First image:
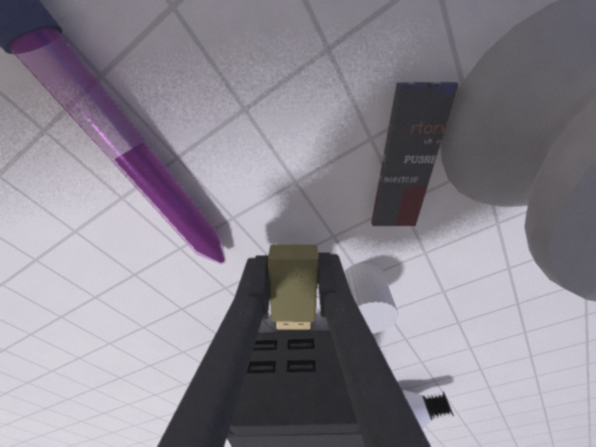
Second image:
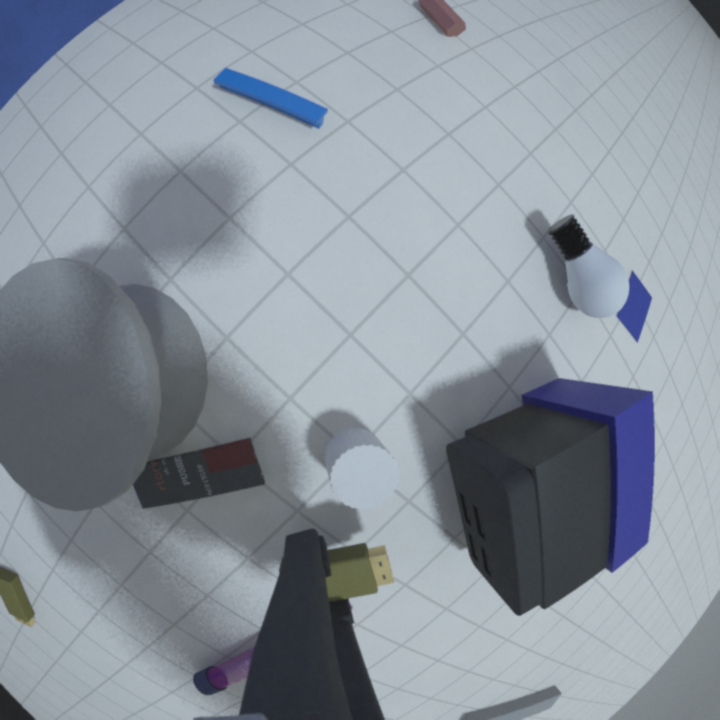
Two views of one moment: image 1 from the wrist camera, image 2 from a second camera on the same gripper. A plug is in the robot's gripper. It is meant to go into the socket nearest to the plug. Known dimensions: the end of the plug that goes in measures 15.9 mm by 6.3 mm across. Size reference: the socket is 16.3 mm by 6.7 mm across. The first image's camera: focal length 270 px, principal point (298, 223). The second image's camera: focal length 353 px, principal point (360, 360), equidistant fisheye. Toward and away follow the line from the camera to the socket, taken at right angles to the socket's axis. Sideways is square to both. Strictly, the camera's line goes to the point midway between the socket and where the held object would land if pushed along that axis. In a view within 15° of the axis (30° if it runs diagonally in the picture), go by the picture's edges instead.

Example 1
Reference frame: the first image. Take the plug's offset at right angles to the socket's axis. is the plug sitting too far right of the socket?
no
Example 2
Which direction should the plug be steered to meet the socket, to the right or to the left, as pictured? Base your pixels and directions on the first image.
It should be steered to the right.
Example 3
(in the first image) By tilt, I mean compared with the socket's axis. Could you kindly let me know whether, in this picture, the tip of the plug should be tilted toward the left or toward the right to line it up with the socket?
The tip should be tilted toward the right.
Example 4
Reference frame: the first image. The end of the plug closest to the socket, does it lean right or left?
It leans left.
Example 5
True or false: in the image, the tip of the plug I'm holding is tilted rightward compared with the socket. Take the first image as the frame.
False
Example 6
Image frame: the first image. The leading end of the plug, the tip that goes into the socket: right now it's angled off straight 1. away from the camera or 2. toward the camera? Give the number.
2
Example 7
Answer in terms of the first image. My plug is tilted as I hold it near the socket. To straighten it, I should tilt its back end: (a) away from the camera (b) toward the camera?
b
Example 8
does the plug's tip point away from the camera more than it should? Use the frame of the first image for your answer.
no
